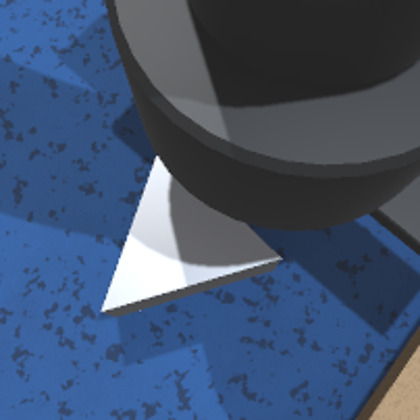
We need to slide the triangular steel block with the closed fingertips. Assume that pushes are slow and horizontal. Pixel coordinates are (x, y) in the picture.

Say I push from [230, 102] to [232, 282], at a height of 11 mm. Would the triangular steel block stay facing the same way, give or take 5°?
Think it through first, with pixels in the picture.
In the picture, it goes mostly down.
The center of mass is at [184, 242].
The push's line passes right of the center of mass.
Pushing down, right of the center of mass, turns it clockwise.
Answer: No
